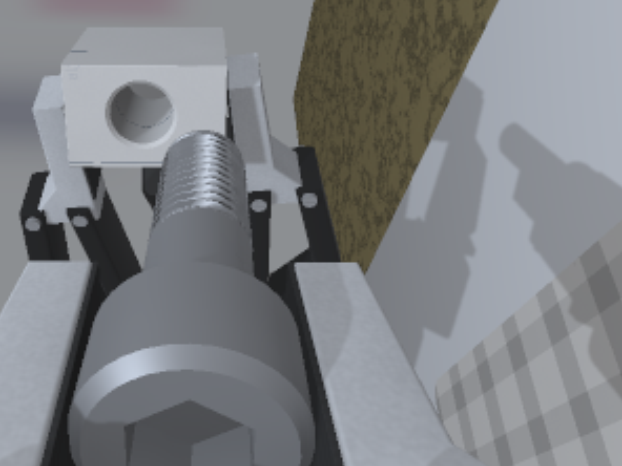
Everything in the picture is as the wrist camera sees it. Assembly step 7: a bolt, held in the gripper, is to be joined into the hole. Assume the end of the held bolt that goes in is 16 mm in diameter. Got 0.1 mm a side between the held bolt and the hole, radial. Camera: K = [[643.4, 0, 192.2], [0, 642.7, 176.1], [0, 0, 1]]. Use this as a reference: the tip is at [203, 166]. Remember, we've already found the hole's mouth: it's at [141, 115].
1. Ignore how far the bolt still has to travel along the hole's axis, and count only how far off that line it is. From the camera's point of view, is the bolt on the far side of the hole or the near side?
The near side
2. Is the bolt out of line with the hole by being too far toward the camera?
Yes
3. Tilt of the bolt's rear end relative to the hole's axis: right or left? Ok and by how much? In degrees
left, 1 deg
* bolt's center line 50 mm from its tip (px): [195, 339]
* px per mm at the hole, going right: 4.0
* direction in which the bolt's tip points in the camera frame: [0.04, -0.43, 0.90]
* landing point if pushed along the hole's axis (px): [203, 97]
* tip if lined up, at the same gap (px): [122, 189]
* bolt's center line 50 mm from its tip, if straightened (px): [202, 339]
